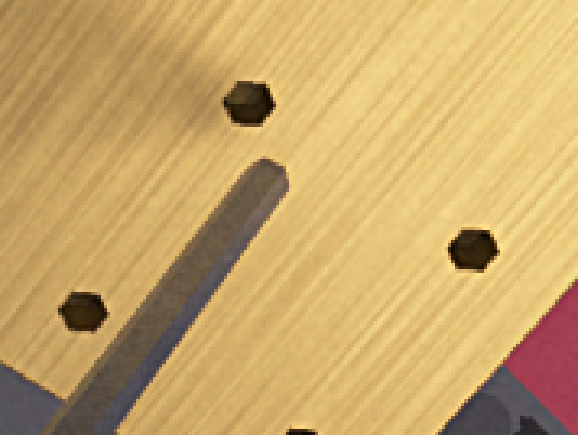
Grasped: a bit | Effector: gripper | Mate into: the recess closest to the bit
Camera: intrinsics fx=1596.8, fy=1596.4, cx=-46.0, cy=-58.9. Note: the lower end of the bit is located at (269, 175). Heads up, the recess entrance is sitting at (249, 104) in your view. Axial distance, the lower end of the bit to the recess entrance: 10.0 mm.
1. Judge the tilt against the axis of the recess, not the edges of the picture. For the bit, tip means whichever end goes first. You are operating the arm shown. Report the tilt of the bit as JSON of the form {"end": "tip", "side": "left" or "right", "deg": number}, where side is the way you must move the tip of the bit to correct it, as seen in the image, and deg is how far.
{"end": "tip", "side": "left", "deg": 28.6}

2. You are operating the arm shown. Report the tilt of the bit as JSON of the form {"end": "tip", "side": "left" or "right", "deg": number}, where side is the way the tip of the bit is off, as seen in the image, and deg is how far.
{"end": "tip", "side": "right", "deg": 28.6}

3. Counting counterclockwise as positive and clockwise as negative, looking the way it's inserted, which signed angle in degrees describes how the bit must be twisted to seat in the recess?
12.2°

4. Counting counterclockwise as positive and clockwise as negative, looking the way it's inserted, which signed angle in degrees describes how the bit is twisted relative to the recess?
-12.2°

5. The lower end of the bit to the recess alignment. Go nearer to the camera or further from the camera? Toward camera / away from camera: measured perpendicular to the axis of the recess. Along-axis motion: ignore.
nearer
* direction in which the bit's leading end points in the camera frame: [0.51, -0.37, 0.77]
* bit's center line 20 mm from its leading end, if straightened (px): (298, 273)
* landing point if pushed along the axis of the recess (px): (257, 135)
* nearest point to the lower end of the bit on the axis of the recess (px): (260, 143)
